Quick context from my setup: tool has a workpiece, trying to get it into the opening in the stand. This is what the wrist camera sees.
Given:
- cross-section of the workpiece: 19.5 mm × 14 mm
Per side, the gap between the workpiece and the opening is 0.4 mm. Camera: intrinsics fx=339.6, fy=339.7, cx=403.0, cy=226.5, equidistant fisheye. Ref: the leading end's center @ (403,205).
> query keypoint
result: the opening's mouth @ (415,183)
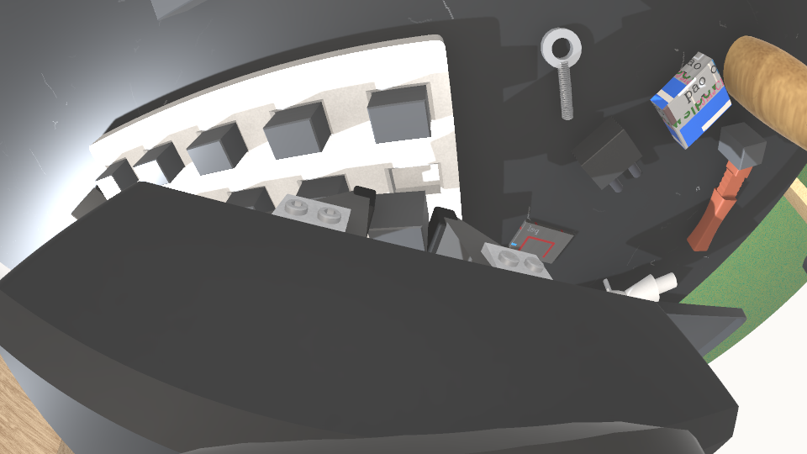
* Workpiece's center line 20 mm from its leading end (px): (397,241)
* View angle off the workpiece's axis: 40 deg
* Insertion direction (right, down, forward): [0.05, -0.68, 0.73]
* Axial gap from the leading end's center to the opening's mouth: 11.4 mm
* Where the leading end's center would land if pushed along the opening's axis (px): (404,188)
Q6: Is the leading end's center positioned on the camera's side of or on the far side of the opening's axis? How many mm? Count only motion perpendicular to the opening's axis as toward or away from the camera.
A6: Far side, 3.0 mm
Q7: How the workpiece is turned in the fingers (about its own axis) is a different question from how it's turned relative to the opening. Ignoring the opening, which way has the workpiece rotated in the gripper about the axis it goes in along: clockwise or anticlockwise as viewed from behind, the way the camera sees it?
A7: anticlockwise
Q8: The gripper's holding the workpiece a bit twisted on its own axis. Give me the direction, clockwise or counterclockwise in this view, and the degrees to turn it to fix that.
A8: Clockwise, 25°
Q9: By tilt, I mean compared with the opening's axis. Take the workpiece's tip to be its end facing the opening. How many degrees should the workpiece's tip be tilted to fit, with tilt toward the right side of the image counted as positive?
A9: -3°
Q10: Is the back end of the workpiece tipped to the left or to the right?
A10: left
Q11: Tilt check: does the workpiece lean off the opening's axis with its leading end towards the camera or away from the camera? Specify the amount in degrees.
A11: Towards, 1 deg
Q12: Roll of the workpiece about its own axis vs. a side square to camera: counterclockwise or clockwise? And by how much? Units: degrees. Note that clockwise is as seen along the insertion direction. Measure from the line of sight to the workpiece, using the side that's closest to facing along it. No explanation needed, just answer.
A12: Counterclockwise, 16 deg
